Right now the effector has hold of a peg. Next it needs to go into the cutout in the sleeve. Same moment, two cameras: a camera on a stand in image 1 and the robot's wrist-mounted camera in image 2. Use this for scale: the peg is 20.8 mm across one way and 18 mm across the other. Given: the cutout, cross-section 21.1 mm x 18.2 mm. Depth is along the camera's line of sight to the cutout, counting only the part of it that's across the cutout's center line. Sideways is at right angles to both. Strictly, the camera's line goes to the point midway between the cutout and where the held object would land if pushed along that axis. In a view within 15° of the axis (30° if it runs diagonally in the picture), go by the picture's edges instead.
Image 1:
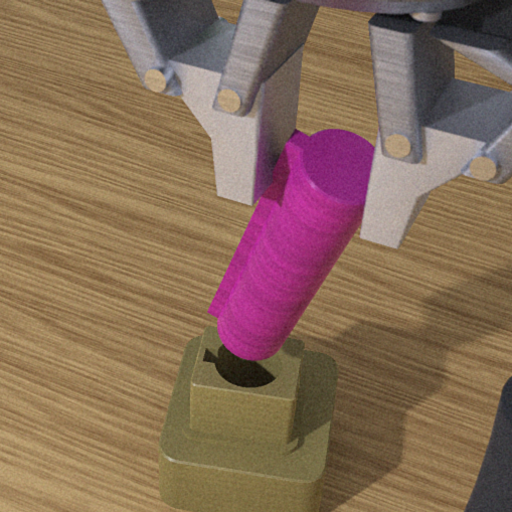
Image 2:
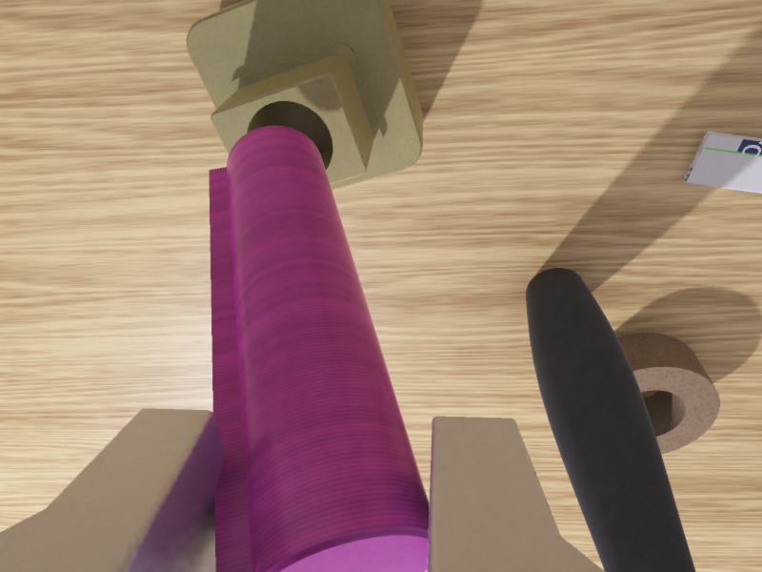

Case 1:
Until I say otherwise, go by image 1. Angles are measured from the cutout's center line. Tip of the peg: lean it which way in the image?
Right
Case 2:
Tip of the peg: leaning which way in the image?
Left
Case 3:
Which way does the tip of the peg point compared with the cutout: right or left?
Left
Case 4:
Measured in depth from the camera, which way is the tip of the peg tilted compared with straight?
Away from the camera
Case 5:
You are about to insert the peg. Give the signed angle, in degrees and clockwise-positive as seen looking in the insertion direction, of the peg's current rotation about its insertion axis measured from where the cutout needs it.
+15°
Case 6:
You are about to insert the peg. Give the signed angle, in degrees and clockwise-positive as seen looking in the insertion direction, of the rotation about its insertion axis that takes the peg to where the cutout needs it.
-15°
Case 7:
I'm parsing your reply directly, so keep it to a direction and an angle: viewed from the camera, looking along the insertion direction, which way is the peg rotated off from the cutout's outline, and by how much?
clockwise 15°
